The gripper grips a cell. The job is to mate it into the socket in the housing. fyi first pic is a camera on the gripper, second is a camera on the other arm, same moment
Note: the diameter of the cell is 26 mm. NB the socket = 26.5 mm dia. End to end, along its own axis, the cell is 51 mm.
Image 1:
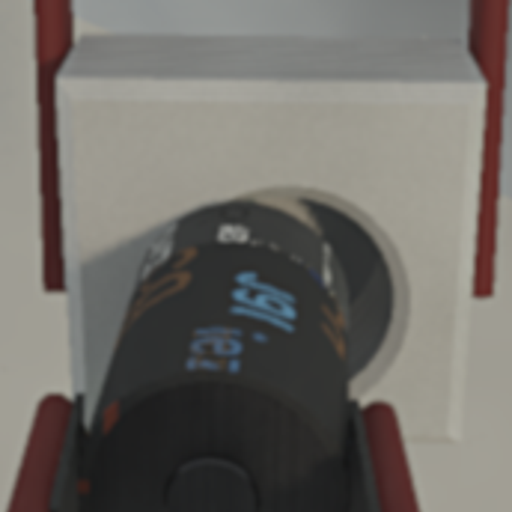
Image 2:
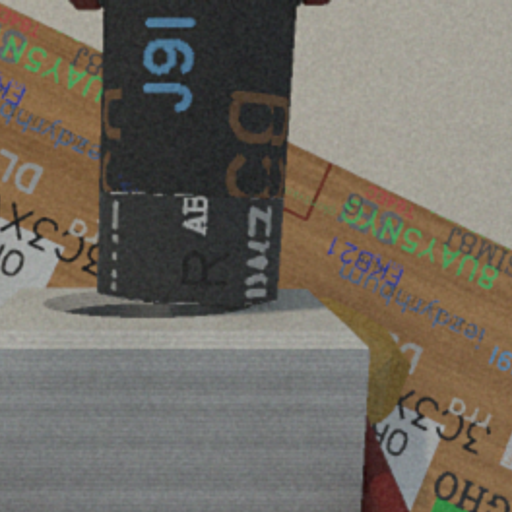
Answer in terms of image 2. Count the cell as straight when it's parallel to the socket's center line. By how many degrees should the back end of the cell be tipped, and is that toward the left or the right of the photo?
2.2°, toward the left.

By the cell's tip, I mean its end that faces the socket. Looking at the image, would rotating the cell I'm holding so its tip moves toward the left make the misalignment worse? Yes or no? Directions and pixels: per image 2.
Yes

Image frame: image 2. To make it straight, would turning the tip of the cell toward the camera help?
No

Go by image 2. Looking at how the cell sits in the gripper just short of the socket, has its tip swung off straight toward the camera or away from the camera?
Its tip has swung 1.8° toward the camera.

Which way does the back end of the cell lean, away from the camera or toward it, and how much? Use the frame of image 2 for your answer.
Away from the camera, 1.8 degrees.

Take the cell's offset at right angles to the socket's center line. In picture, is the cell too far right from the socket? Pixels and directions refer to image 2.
Yes

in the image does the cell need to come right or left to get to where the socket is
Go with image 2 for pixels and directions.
left

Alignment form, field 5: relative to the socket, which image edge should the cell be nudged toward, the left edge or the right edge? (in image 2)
Left edge

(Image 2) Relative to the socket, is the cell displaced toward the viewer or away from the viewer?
Toward the viewer

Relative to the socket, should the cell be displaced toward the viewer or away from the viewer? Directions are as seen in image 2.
Away from the viewer
